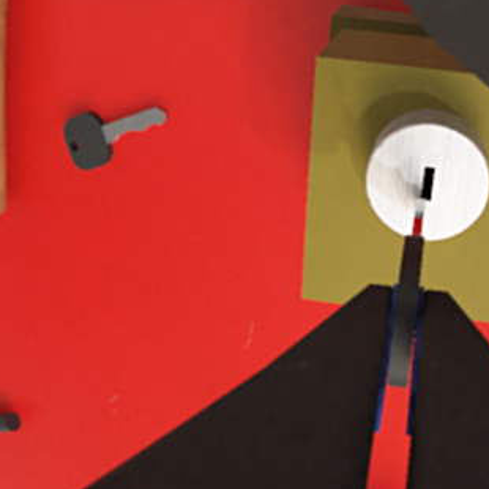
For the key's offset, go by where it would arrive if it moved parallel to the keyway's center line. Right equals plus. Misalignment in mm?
-1 mm
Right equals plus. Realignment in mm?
1 mm
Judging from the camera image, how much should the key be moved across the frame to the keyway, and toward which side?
1 mm toward the right
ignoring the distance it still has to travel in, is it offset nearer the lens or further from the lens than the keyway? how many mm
further from the lens, 4 mm
